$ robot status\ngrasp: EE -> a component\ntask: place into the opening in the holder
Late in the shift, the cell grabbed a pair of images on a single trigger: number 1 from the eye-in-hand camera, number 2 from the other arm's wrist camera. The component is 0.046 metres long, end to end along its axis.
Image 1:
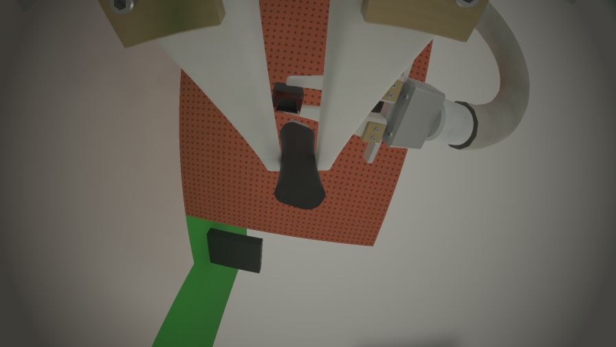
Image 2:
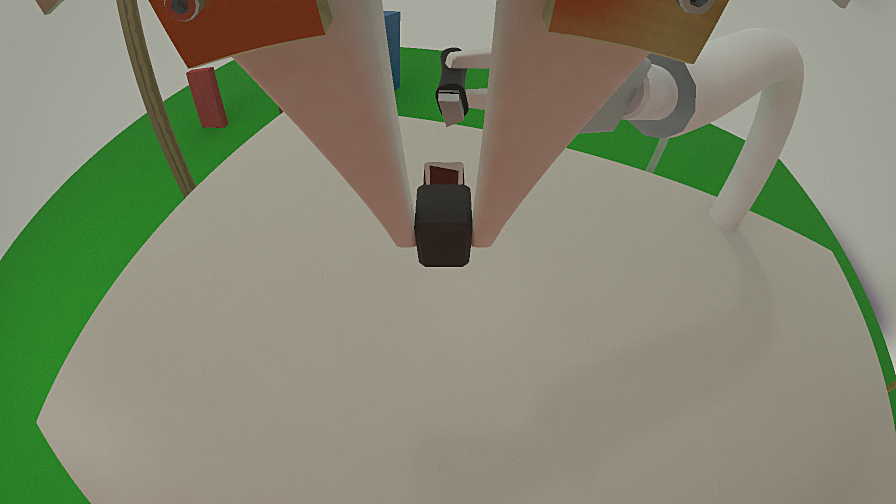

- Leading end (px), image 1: (297, 127)
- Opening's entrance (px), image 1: (287, 105)
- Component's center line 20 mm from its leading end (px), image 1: (297, 150)
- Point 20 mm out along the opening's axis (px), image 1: (287, 120)
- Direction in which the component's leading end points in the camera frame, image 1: [-0.06, -0.61, 0.79]
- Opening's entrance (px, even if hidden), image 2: (444, 182)
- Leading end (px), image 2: (451, 112)
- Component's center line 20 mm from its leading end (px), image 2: (452, 87)
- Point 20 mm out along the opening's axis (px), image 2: (444, 140)
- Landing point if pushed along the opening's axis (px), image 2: (452, 172)
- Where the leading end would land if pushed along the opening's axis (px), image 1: (294, 103)
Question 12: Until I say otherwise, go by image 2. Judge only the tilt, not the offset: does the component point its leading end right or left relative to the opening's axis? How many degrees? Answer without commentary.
2° left
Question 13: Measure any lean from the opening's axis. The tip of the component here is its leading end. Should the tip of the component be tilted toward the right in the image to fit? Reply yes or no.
yes
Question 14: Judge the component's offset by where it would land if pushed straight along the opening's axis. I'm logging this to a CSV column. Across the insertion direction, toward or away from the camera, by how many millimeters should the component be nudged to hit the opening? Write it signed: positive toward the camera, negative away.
-4
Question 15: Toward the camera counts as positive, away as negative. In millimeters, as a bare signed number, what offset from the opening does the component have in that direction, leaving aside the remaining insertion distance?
4
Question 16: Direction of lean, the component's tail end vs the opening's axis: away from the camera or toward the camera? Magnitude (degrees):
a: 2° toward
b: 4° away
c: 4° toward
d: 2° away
d
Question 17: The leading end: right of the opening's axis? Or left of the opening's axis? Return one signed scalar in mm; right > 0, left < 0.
2
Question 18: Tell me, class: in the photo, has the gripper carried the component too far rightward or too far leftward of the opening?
It has carried it too far rightward.
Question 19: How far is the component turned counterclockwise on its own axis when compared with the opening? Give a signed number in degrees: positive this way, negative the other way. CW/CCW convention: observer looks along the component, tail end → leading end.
-13
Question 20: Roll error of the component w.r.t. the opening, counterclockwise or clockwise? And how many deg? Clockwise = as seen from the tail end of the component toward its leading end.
13° clockwise
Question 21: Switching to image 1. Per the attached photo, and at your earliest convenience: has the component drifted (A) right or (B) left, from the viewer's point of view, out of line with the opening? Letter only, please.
A
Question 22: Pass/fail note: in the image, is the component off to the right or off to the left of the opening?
Off to the right
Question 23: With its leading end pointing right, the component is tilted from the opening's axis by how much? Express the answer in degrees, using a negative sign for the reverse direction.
1
